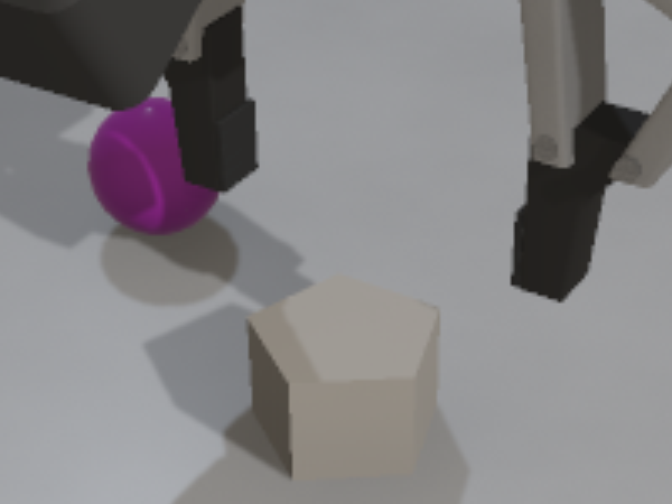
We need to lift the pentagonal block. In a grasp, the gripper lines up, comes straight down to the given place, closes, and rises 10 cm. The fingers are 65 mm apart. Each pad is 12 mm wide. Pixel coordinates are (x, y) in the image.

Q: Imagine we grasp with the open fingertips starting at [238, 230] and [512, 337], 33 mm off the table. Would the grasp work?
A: No.
